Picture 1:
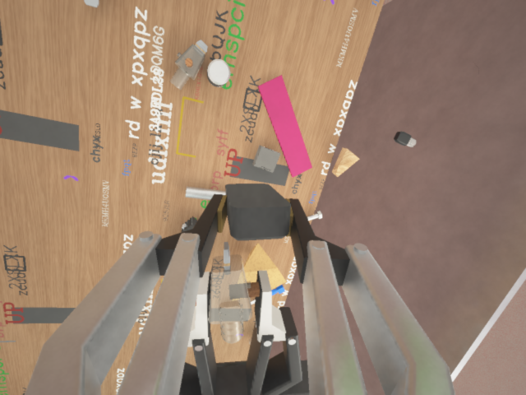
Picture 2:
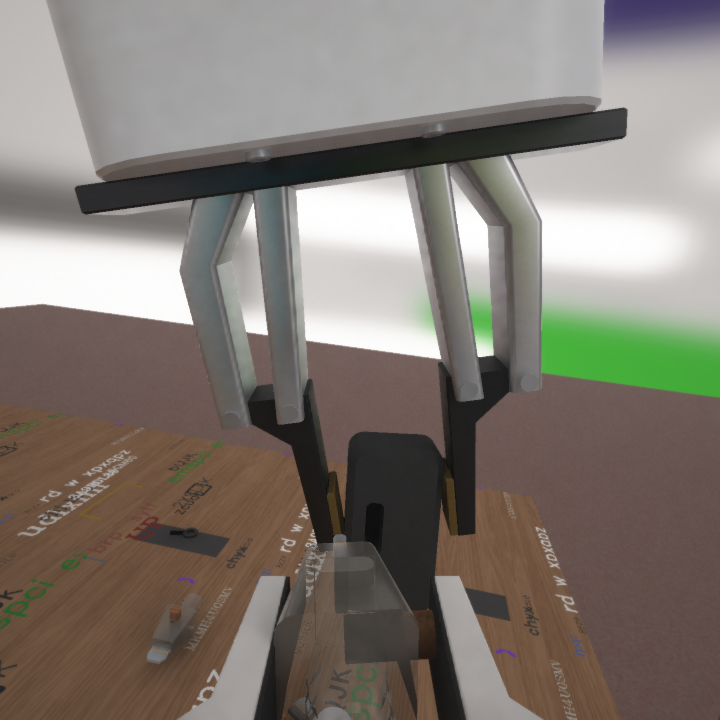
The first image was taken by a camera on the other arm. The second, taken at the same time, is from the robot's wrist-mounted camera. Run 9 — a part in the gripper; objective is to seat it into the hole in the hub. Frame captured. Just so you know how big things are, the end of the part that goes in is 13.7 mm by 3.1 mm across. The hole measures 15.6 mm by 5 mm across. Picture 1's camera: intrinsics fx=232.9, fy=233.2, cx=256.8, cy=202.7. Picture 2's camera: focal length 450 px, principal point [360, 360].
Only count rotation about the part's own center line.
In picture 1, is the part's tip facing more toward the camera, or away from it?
Toward
